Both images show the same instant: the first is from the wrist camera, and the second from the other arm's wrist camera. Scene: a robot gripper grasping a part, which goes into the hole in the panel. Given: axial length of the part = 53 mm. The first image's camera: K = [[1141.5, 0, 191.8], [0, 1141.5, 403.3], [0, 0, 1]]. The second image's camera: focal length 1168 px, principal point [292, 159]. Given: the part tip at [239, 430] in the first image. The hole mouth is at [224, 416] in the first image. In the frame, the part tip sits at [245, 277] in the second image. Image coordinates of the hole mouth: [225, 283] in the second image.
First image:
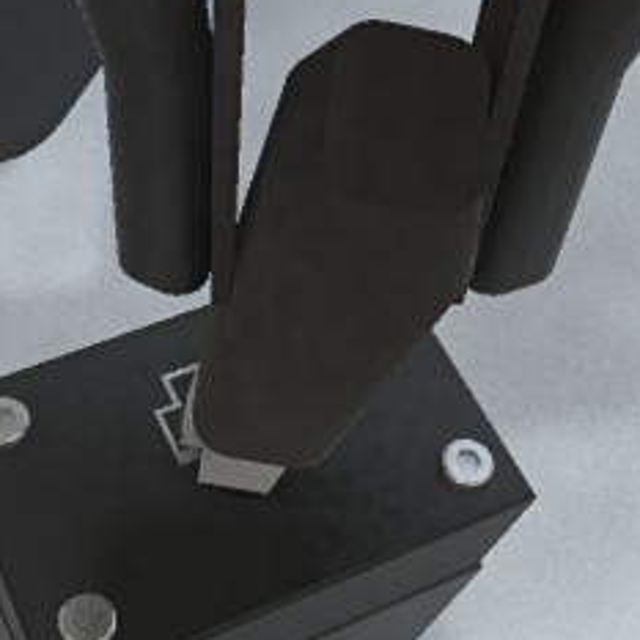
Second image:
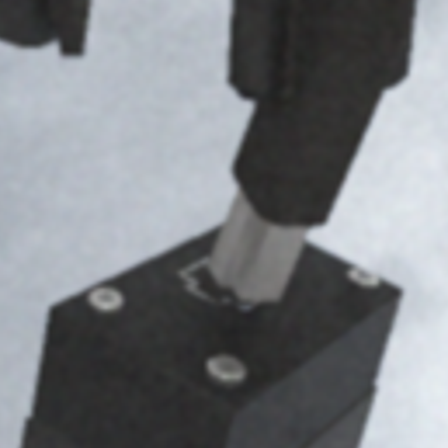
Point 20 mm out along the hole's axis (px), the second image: [252, 168]
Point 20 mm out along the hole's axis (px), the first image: [248, 309]
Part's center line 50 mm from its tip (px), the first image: [391, 148]
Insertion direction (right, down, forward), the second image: [-0.22, 0.90, 0.38]
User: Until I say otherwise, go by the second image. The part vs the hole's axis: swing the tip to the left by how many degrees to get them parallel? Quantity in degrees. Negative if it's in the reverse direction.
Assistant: -7
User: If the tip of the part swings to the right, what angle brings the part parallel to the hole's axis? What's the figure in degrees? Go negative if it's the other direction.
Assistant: 7
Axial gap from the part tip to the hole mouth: 2.7 mm
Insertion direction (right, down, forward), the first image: [-0.08, 0.46, 0.89]
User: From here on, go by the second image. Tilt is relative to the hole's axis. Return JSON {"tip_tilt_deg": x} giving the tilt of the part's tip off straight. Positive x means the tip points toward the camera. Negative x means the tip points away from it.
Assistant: {"tip_tilt_deg": -4}
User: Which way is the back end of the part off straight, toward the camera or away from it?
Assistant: Toward the camera, by 4°.
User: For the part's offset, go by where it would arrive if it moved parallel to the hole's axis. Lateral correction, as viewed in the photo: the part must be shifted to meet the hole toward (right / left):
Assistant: Left
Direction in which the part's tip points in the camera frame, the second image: [-0.34, 0.83, 0.45]
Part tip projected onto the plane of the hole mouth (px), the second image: [241, 292]
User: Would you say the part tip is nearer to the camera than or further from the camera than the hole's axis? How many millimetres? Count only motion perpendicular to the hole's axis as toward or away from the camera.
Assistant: Nearer, 1.5 mm
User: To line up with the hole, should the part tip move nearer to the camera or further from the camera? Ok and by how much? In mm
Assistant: Further, 1.5 mm
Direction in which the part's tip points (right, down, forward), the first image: [-0.13, 0.33, 0.94]
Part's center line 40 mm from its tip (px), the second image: [337, 49]
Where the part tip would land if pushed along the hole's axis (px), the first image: [236, 442]
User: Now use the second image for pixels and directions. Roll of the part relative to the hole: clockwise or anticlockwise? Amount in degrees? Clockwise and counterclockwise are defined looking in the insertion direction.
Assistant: Clockwise, 32°
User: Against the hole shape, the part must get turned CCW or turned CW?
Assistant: CCW
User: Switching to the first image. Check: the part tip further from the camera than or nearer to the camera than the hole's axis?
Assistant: Nearer
